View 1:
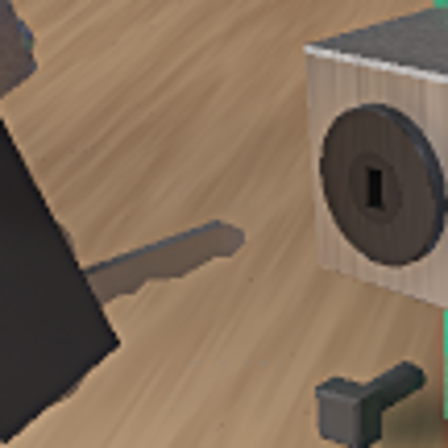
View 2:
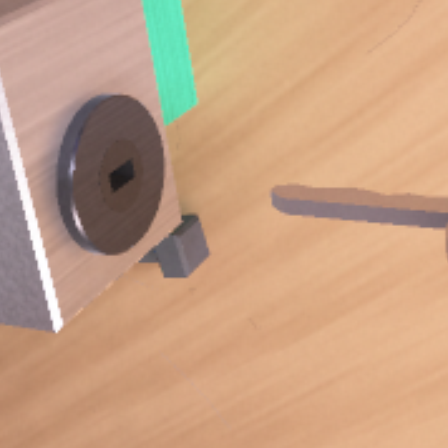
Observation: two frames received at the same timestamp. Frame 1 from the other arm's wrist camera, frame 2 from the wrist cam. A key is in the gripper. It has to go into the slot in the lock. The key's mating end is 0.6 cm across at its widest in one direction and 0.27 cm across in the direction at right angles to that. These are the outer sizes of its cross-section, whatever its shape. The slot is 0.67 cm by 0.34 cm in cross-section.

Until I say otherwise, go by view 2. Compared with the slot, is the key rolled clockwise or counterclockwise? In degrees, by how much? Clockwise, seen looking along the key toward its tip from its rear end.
Hard to tell from this view: somewhere between 10.0° clockwise and 18.0° counterclockwise. A closer look or another angle would help.
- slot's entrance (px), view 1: [374, 188]
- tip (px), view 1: [239, 235]
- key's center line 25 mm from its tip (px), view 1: [105, 285]
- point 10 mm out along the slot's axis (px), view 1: [329, 205]
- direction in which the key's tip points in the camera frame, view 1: [0.72, -0.34, 0.61]
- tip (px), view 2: [273, 195]
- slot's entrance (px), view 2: [121, 175]
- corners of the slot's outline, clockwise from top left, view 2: [108, 174], [131, 157], [135, 176], [112, 193]
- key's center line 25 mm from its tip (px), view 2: [427, 209]
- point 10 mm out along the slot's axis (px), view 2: [175, 180]
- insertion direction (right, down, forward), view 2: [-0.93, -0.10, 0.36]
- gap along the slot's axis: 27.5 mm
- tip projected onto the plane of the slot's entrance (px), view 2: [122, 181]
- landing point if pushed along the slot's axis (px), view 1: [370, 186]
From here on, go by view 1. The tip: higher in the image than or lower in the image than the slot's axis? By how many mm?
higher, 0.5 mm
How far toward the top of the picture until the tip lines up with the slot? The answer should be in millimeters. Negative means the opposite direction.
-0.5
